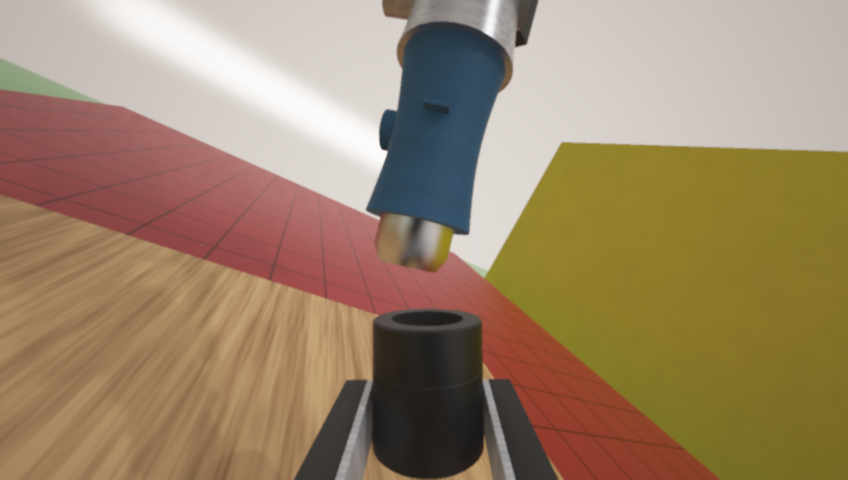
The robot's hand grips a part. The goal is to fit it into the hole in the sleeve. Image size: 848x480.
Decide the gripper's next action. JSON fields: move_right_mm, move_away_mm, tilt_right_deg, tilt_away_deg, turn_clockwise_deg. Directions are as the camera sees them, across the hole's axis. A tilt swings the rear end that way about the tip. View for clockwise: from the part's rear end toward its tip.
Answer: {"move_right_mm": 3.7, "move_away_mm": 6.0, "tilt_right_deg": -13, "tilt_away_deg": 0, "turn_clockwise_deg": 0}
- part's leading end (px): (407, 265)
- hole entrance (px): (427, 317)
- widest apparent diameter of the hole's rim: 72 px
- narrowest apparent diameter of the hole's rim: 15 px
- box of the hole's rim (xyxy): [391, 311, 463, 326]
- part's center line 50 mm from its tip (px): (466, 11)
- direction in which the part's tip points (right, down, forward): [-0.22, 0.97, -0.05]
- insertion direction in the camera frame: [0.01, 1.00, -0.05]
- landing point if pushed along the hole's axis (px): (407, 324)
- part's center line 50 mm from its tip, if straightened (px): (406, 5)
